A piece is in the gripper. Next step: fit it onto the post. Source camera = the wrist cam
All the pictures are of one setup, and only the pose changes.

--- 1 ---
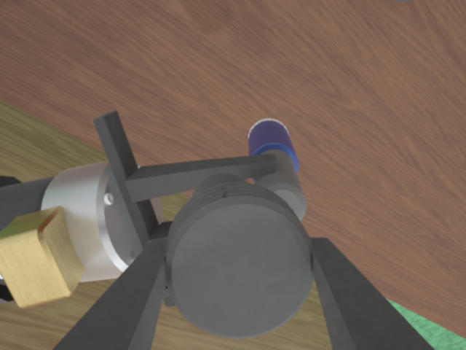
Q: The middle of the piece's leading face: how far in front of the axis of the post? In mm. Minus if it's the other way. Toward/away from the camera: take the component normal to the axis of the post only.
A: 8.0
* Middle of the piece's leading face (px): (223, 204)
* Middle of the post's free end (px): (281, 209)
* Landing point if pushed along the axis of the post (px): (225, 192)
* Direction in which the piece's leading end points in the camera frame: [-0.13, -0.33, 0.93]

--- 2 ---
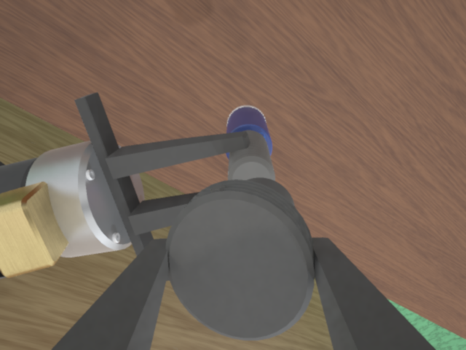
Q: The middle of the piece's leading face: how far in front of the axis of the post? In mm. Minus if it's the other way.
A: -1.8
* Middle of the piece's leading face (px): (261, 209)
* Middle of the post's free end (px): (251, 180)
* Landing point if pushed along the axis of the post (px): (257, 183)
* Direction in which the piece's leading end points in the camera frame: [0.21, -0.28, 0.94]

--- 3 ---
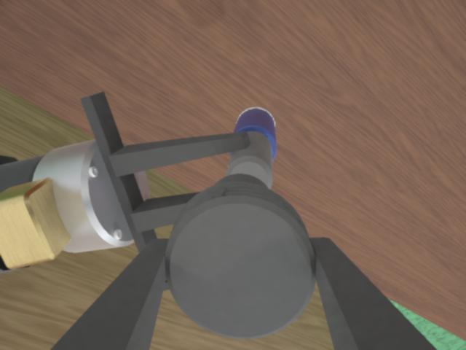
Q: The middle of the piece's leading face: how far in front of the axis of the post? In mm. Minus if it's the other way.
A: -0.7
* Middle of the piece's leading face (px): (239, 205)
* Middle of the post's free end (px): (248, 180)
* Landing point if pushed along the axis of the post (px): (243, 181)
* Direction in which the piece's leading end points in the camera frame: [0.01, -0.33, 0.94]

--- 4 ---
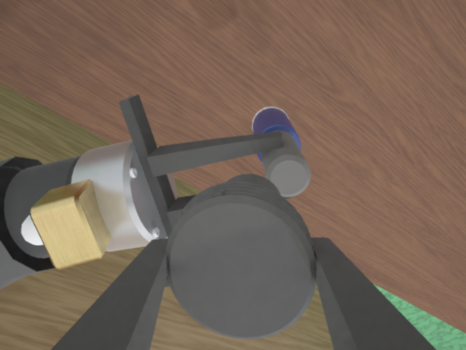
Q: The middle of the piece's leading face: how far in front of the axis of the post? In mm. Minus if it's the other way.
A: 6.7
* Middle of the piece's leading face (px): (249, 205)
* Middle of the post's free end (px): (288, 177)
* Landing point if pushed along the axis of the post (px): (247, 172)
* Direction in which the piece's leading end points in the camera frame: [0.09, -0.33, 0.94]

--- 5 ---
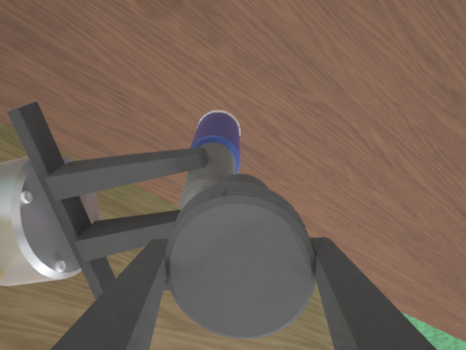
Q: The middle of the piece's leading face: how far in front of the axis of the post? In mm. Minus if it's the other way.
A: 1.8
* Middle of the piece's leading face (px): (239, 205)
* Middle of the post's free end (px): (206, 206)
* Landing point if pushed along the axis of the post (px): (239, 204)
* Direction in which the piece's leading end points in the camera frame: [0.01, -0.33, 0.94]

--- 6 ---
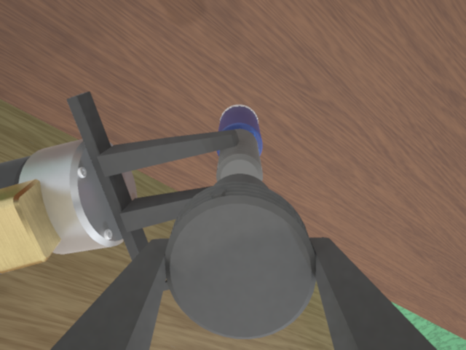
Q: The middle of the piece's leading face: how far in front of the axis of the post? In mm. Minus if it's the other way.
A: 0.0
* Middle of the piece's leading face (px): (239, 205)
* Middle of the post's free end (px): (239, 177)
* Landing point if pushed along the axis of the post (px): (239, 177)
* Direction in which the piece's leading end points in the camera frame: [0.01, -0.33, 0.94]
